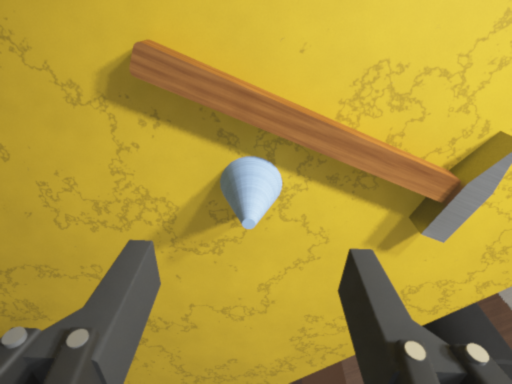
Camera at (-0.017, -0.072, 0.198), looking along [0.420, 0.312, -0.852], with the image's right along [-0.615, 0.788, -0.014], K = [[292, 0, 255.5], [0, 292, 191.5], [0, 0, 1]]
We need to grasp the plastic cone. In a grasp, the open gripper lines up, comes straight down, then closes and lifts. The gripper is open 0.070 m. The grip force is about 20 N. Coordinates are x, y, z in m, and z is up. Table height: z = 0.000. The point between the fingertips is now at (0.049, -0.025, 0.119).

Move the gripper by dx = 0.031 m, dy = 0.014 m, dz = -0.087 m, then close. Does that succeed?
Yes

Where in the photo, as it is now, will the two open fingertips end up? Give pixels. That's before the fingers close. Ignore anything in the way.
(192, 205) and (293, 209)
